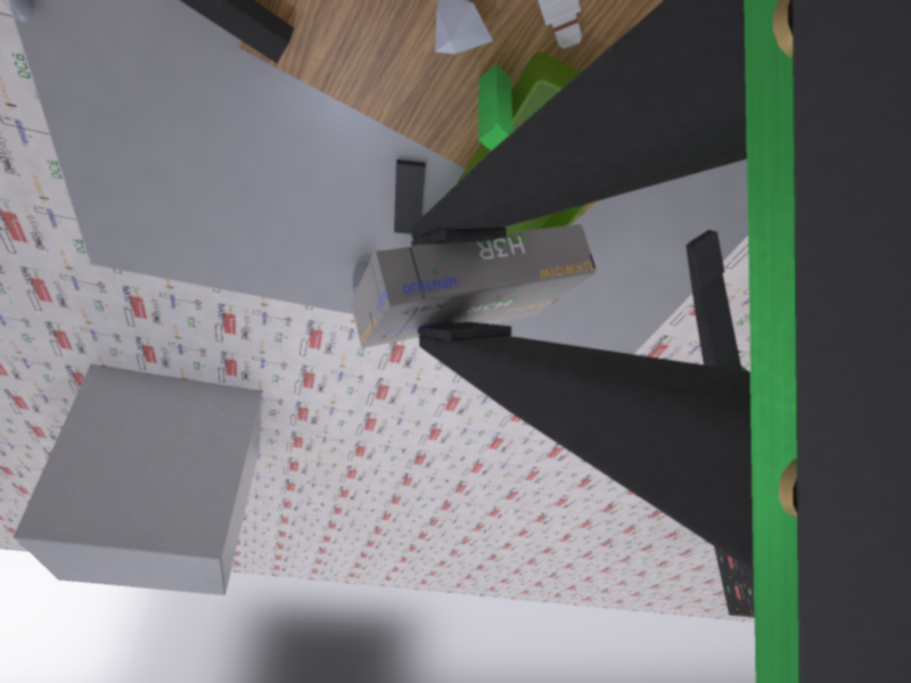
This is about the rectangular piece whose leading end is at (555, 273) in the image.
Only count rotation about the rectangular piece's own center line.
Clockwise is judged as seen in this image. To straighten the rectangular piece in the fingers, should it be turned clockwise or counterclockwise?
clockwise

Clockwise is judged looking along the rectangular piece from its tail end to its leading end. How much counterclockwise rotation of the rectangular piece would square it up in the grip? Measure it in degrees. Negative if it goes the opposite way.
-19

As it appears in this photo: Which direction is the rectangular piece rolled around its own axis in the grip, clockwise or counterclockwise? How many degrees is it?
19 deg counterclockwise

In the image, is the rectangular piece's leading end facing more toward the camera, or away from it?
away
